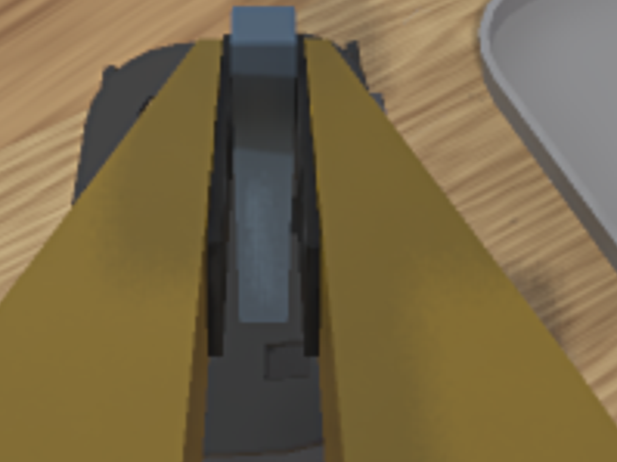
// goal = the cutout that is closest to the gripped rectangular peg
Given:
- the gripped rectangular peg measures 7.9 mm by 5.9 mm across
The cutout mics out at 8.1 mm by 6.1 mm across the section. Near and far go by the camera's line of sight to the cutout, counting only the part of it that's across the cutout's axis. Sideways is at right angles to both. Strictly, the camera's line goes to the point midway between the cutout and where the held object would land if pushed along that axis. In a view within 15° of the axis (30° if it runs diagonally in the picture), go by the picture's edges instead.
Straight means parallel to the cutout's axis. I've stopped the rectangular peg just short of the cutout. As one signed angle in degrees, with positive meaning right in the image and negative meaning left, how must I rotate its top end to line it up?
-9°
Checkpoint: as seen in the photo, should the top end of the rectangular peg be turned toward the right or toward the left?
left
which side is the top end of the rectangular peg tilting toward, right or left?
right
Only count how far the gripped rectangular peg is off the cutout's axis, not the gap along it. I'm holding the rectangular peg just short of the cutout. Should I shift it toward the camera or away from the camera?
I should shift it away from the camera.
